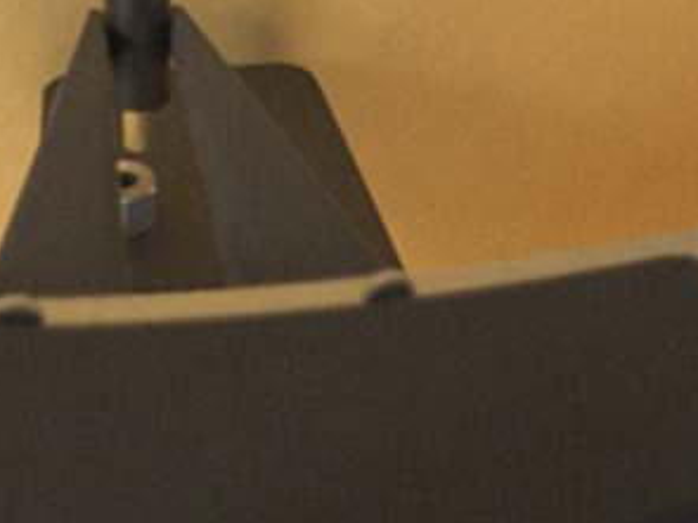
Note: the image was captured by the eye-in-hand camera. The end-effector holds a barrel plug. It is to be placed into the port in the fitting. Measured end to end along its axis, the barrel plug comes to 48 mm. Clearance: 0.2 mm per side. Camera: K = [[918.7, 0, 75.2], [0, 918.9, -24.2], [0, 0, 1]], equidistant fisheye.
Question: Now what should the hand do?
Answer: Tilt the barrel plug's rear end 3.3° toward the camera, pivoting on its tip. Shift the barrel plug 3.0 mm left and 10.2 mm toward the camera. Then push it straight in.
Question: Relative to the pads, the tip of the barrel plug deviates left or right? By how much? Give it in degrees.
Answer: 0.0°
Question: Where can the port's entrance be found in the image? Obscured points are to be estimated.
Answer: (123, 179)
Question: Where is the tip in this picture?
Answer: (138, 147)
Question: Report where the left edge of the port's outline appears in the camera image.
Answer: (107, 180)
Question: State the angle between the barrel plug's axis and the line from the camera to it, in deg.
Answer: 58.8°
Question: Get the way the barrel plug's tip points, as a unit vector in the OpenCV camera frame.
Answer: [0.04, 0.94, 0.35]
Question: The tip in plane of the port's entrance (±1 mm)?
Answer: yes
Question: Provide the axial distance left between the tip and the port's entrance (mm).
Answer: 0.3 mm
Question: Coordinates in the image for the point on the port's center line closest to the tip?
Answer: (123, 178)
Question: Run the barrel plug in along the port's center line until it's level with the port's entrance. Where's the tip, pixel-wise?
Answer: (138, 148)
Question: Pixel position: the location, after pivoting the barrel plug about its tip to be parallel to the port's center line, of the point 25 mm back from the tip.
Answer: (137, 32)
